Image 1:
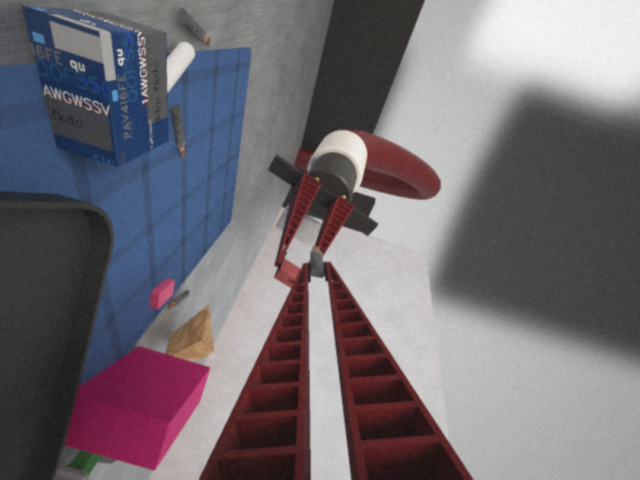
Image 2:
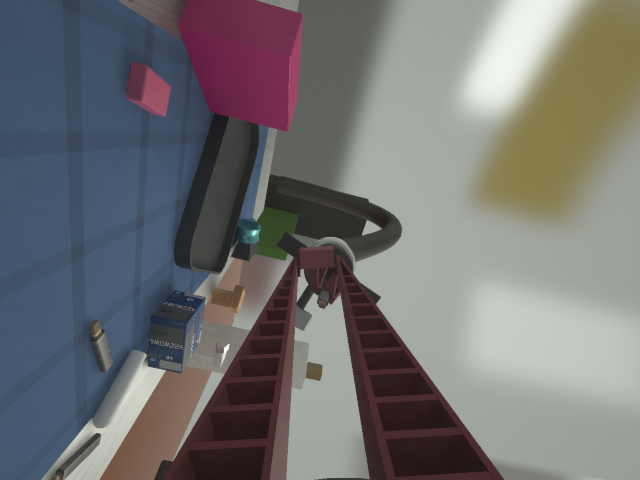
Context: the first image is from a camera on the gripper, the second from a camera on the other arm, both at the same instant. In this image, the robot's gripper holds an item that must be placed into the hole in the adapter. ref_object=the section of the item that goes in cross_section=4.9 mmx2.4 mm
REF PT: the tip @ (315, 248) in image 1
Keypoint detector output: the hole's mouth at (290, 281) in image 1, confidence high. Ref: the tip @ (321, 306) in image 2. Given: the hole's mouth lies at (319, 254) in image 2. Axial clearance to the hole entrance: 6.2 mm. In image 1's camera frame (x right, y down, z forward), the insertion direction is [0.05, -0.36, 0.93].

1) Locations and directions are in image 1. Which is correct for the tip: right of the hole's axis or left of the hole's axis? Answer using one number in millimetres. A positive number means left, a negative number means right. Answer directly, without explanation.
-11.5
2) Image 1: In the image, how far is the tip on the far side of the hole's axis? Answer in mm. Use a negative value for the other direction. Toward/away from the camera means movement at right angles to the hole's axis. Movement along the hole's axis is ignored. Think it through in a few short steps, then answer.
Tip at (315, 248), hole at (290, 281)
Gap along the axis ≈ 6.2 mm
Pushed straight in, it lands at (316, 244)
Its miss has a component of 41.6 px towards the camera
Scale that way ≈ 1.31 px/mm
Offset = 41.6 / 1.31 = 31.8 mm
Final answer: -31.8
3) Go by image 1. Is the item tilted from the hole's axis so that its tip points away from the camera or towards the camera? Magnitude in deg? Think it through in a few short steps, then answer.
Tip at (315, 248)
30 mm back along its center line: (317, 267)
If it were straight, that would be at (312, 268)
The difference has a component of 1.6 px towards the camera
At about 1.61 px/mm, that's 1.6 / 1.61 = 1.0 mm
Its back end leans asin(1.0 / 30) = 2° that way, so its tip points away from the camera
Final answer: Away, 2°
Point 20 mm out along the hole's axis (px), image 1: (286, 296)
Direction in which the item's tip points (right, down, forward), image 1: [-0.04, -0.34, 0.94]
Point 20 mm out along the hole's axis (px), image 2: (319, 250)
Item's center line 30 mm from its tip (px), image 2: (323, 295)
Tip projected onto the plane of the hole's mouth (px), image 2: (322, 309)
